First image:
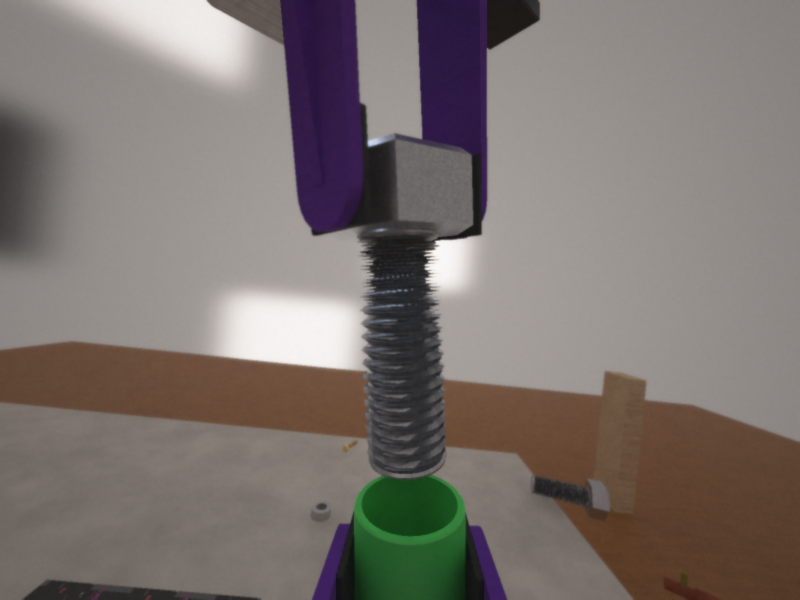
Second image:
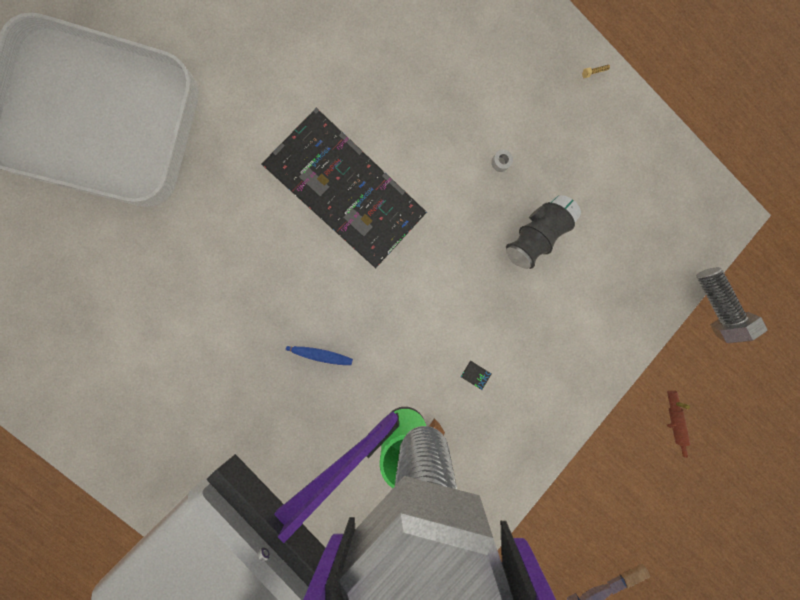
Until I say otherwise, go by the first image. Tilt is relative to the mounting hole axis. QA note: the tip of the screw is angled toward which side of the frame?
Right
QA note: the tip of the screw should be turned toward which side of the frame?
Left
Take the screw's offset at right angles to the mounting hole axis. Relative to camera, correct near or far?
Near
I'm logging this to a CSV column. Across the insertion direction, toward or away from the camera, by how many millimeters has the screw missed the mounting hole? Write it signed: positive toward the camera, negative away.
-10.2
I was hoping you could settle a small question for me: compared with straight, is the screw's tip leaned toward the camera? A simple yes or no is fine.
No
